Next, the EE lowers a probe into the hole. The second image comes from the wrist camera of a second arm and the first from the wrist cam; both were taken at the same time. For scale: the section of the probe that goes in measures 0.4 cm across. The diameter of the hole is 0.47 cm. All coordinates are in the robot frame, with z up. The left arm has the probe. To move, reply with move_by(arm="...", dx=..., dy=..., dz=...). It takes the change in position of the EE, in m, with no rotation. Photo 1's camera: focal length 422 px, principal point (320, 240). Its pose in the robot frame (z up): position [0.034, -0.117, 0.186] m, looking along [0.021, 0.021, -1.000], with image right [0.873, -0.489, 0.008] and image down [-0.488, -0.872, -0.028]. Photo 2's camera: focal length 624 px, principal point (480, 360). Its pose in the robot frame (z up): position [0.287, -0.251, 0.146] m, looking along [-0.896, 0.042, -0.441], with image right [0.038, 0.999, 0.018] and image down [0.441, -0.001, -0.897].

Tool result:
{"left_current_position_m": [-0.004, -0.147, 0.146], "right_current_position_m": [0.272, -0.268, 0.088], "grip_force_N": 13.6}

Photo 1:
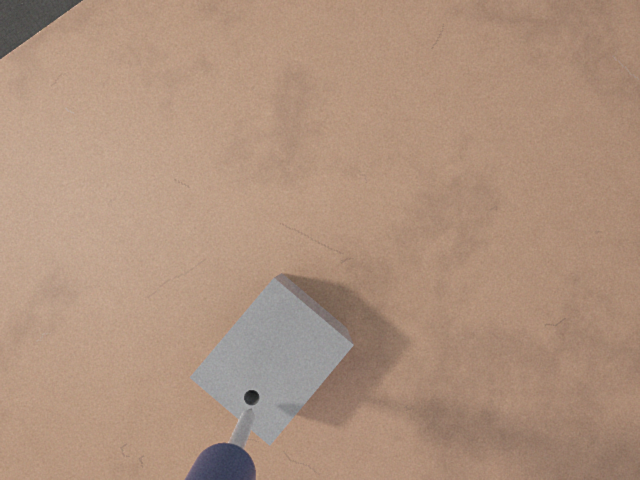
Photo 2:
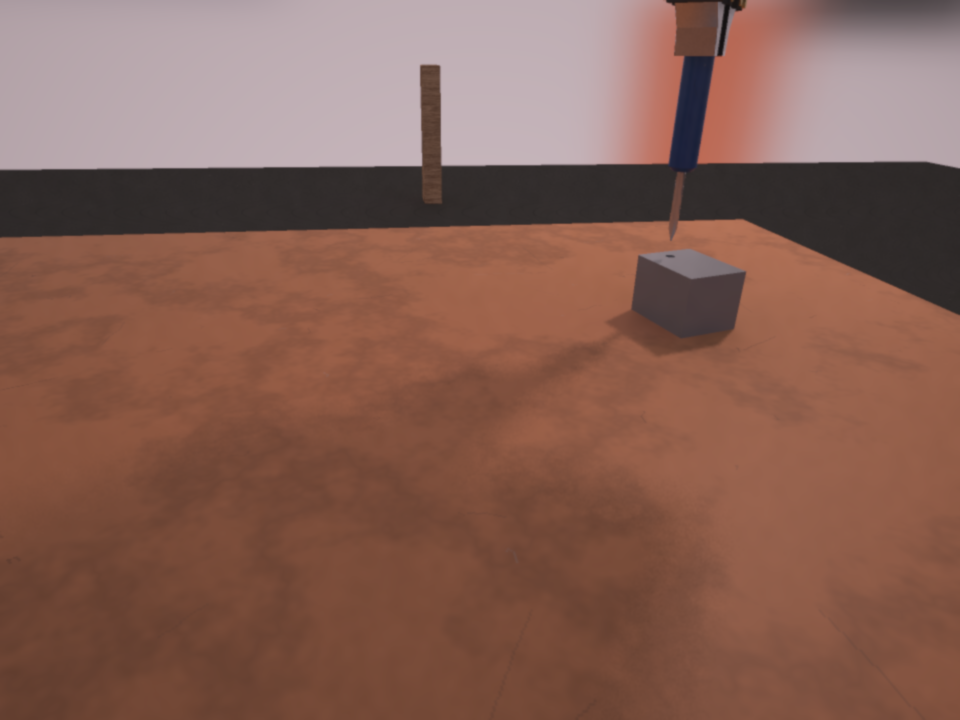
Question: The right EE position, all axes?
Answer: [0.272, -0.268, 0.088]
